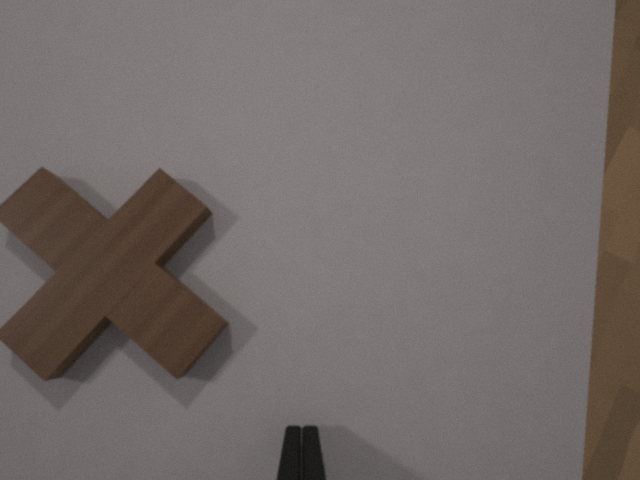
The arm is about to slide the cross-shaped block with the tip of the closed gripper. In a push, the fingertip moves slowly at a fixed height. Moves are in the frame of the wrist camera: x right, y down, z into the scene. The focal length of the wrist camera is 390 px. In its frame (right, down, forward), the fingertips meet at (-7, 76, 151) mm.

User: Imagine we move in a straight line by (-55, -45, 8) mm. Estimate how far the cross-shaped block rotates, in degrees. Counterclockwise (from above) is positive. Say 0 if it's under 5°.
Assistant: 0

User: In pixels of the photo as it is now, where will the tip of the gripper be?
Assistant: (168, 316)
